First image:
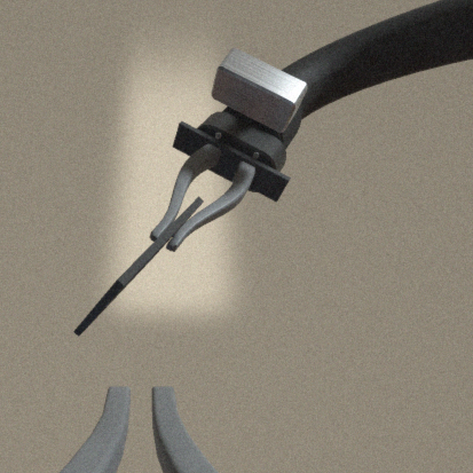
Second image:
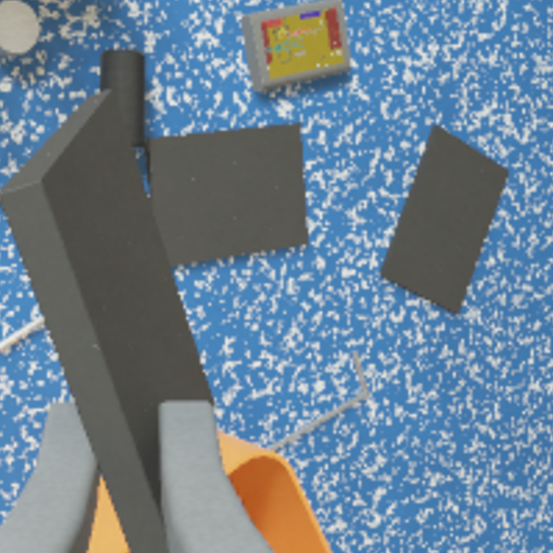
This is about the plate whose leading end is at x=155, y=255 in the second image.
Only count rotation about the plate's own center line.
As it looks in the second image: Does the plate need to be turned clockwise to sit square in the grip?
Yes
